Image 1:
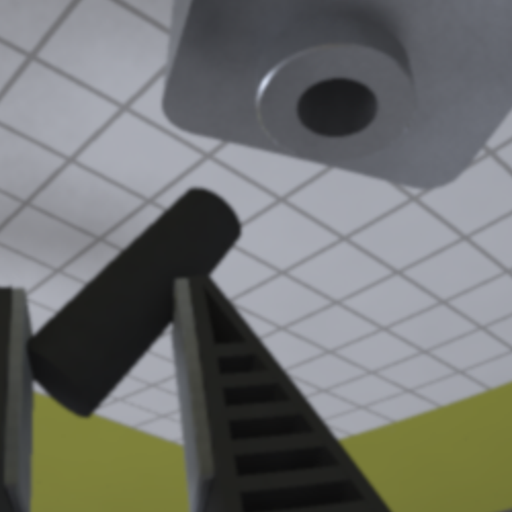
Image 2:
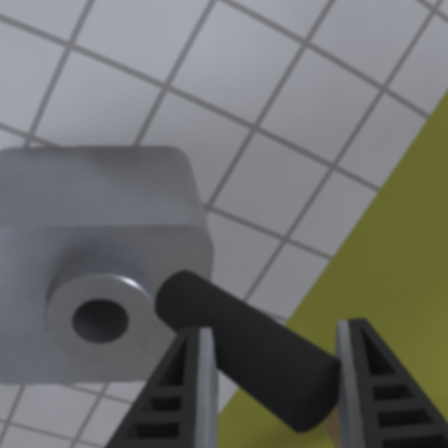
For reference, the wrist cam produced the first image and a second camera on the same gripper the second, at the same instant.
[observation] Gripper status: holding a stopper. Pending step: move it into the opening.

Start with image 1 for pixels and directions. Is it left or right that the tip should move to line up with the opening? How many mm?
right, 20.9 mm
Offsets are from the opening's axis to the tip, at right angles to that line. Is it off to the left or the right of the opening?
left
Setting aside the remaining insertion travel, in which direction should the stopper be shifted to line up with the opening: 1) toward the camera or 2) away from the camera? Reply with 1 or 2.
1
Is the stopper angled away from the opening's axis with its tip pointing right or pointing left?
right
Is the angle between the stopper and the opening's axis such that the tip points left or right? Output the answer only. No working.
right
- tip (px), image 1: (211, 215)
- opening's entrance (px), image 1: (337, 108)
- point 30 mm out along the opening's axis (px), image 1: (349, 265)
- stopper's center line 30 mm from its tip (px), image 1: (93, 342)
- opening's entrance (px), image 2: (100, 321)
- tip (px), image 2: (177, 296)
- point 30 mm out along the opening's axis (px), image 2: (102, 417)
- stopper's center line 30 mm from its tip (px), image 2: (284, 372)
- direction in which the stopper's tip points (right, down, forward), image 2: [-0.66, -0.42, 0.63]
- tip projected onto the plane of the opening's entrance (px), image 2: (171, 259)
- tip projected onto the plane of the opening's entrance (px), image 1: (215, 153)
